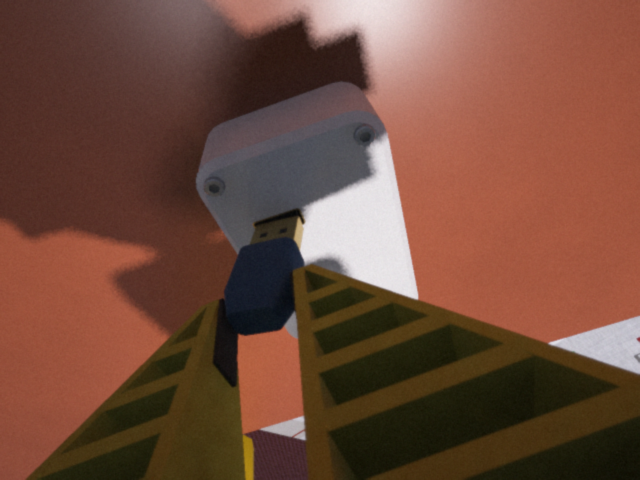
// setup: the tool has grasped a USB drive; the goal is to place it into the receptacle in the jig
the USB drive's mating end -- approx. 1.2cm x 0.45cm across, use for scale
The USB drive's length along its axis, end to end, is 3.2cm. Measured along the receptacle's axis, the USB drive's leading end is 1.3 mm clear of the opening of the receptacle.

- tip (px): (280, 227)
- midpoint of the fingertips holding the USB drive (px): (263, 297)
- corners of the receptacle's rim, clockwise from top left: (253, 223), (298, 208), (305, 223), (261, 237)
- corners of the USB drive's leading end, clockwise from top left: (255, 225), (298, 215), (304, 229), (262, 238)
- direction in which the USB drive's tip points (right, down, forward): [0.06, -0.60, 0.80]
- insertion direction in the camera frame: [-0.12, -0.64, 0.76]
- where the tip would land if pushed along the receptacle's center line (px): (279, 224)
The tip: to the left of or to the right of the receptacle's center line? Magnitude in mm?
0 mm
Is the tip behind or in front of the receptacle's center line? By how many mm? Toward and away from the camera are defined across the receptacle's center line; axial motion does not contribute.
0 mm
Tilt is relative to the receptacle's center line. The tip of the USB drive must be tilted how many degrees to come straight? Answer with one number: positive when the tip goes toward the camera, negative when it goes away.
+3°
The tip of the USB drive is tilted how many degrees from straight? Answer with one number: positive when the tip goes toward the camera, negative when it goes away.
-3°
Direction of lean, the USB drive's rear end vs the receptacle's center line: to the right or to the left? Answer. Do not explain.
left
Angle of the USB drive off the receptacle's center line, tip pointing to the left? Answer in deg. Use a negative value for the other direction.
-11
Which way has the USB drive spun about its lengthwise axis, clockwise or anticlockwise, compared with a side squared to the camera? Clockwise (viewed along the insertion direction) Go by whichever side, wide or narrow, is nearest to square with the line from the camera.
anticlockwise
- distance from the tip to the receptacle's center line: 0 mm
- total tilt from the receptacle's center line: 11 deg
